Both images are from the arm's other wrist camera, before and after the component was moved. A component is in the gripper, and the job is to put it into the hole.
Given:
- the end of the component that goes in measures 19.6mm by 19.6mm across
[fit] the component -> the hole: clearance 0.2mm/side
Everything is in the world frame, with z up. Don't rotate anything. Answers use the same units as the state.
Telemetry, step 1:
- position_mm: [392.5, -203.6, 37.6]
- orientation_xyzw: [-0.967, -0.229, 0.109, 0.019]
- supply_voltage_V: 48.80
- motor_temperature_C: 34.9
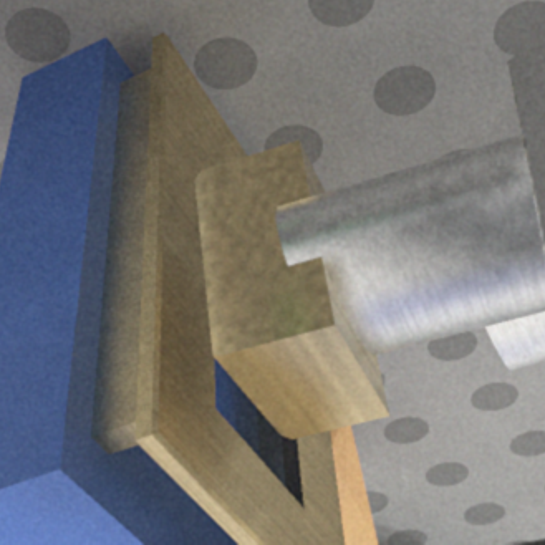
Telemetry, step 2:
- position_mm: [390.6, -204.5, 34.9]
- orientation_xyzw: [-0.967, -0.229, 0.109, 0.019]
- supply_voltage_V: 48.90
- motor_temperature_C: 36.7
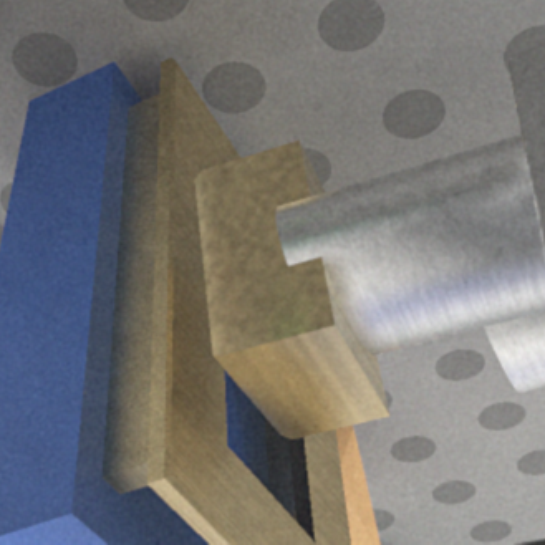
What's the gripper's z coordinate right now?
34.9 mm

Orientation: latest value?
[-0.967, -0.229, 0.109, 0.019]
